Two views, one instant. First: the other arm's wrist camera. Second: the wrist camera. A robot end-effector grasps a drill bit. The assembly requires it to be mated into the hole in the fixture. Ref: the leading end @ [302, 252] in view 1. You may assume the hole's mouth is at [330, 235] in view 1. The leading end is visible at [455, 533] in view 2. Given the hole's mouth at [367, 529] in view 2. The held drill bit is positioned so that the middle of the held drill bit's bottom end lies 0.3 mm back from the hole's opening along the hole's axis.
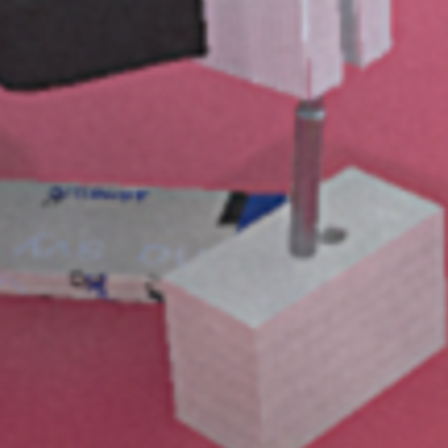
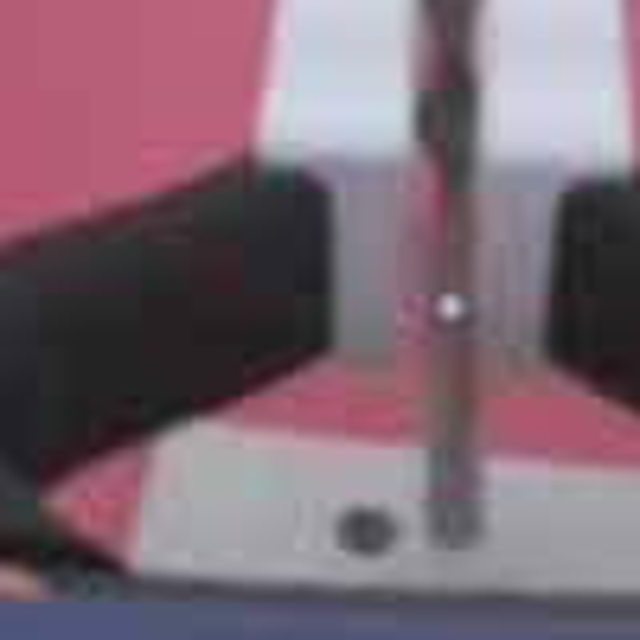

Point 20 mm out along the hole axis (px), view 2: [364, 363]
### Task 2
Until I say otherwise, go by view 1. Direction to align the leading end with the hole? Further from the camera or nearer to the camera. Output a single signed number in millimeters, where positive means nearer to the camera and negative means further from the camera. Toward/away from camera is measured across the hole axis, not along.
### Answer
-4.9
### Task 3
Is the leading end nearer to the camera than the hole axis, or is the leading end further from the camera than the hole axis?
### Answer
Nearer
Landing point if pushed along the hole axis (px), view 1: [302, 254]
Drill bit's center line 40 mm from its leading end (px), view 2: [449, 112]
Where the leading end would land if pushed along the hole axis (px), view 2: [455, 536]
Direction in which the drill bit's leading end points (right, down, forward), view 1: [-0.05, 0.90, 0.44]
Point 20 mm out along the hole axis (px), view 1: [323, 123]
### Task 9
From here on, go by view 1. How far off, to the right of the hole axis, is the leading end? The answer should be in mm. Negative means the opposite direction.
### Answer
-4.5
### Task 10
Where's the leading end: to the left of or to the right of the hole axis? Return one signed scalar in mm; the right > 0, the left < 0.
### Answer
-4.5
